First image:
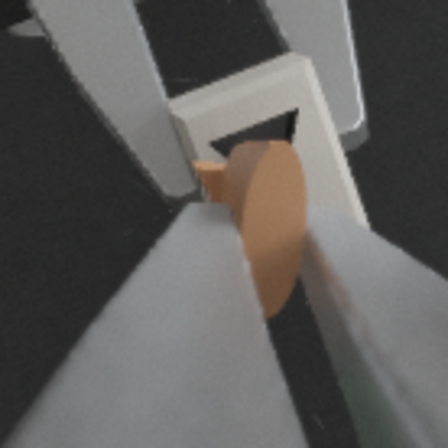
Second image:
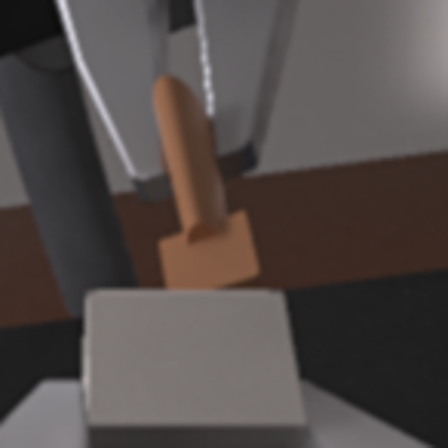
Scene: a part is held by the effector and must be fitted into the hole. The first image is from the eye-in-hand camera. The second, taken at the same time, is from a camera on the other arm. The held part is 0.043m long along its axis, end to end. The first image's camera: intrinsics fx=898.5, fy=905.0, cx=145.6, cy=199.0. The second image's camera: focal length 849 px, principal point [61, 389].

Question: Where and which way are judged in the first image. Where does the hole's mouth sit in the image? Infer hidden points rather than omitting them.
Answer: [262, 151]
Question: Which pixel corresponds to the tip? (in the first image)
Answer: [229, 187]
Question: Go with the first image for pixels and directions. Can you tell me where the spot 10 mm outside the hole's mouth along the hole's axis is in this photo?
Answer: [269, 160]
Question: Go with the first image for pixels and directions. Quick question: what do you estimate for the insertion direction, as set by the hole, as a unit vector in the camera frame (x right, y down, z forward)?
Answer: [0.00, -0.21, 0.98]
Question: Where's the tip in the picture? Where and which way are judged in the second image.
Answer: [221, 302]
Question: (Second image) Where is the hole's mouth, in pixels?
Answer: [176, 335]
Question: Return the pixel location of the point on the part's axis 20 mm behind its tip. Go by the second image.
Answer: [203, 212]
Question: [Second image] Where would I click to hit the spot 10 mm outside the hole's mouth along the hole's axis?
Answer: [172, 287]
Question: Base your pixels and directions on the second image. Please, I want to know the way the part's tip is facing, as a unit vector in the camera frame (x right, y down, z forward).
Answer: [0.07, 0.86, -0.51]
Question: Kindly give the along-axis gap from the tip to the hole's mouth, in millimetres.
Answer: 8.6
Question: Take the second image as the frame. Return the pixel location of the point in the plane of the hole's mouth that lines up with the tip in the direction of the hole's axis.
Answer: [226, 344]
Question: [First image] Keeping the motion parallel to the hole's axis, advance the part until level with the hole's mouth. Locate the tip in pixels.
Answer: [225, 178]
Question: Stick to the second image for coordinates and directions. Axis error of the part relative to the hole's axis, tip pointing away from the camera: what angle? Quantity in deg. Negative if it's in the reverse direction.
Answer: +3.0
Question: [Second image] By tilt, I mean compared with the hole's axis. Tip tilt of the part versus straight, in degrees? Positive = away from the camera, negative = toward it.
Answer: +3.0°
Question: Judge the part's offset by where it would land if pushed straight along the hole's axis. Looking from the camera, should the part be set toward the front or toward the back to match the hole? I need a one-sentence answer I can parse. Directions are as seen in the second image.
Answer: It should be set toward the front.
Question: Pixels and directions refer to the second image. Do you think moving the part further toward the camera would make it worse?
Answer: No
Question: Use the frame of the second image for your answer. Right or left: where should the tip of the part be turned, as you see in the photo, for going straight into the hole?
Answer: left
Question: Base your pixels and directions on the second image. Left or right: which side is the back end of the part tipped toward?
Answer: Left
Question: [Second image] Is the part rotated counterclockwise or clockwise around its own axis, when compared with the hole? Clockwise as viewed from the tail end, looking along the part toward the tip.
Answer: clockwise
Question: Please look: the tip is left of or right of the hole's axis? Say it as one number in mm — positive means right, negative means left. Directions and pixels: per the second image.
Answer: +7.9
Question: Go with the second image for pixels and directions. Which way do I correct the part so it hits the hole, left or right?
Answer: left
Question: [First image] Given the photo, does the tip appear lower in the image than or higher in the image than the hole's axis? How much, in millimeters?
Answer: 5.3 mm lower
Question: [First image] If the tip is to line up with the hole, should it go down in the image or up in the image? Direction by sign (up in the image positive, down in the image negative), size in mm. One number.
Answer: +5.3
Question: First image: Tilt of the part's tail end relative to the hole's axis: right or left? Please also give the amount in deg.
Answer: 2.9 degrees right
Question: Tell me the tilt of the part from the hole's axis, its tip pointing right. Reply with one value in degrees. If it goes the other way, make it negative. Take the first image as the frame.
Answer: -2.9
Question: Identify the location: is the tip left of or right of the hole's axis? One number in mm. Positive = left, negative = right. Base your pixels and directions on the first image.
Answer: +7.0
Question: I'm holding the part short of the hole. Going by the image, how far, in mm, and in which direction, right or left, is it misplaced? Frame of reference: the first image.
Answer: 7.0 mm, left
